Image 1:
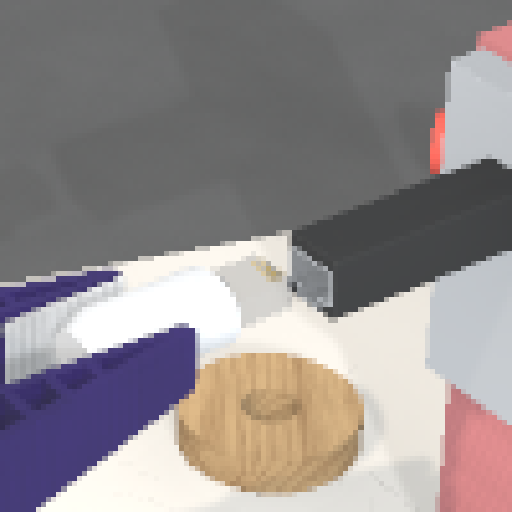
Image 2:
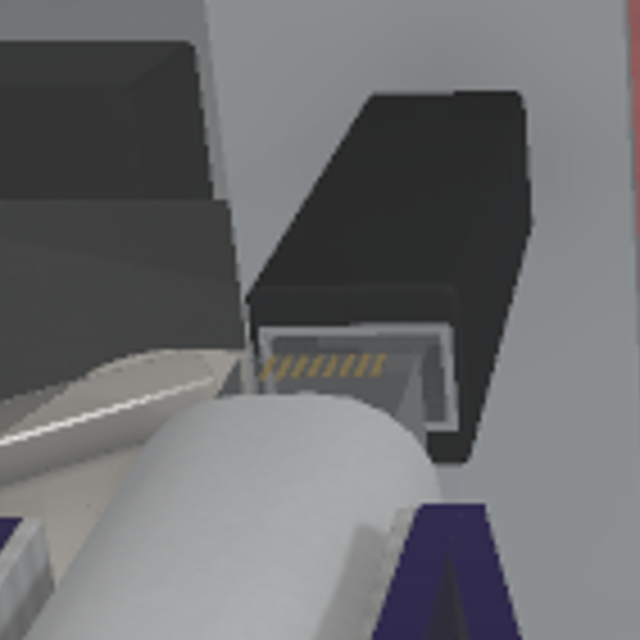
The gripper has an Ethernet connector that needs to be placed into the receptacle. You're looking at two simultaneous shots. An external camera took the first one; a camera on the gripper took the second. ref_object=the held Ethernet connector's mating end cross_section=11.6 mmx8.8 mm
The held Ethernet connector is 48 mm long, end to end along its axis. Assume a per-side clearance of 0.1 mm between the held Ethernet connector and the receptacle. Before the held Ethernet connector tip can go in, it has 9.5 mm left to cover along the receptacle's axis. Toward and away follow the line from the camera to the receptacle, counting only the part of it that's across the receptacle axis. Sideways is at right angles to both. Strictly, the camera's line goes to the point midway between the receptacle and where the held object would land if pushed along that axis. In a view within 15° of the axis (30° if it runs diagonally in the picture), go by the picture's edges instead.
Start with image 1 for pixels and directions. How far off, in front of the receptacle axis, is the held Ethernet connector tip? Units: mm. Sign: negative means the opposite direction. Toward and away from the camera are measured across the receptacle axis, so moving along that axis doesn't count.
1.7

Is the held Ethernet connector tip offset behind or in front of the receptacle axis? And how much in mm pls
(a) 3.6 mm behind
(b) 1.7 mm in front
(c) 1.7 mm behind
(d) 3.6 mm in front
b

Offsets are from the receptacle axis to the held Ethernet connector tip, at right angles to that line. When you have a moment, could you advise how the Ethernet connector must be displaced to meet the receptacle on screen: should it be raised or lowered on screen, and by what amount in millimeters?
Lowered, 1.9 mm

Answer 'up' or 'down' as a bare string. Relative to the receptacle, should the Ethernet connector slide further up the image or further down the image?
down
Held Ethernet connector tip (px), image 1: [274, 280]
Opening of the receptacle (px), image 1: [311, 276]
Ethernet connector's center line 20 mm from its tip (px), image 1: [193, 312]
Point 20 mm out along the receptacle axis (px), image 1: [231, 307]
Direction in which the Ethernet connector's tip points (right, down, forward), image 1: [0.83, -0.26, 0.50]
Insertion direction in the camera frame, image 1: [0.83, -0.26, 0.50]
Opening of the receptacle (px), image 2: [359, 379]
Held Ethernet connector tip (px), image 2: [334, 399]
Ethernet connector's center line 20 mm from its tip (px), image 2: [273, 538]
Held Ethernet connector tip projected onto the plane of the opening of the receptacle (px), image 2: [358, 346]
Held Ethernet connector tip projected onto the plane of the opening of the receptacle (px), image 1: [312, 266]

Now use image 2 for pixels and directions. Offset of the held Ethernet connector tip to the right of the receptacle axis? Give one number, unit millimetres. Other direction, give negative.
-1.0

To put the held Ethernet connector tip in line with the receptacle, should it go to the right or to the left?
Right
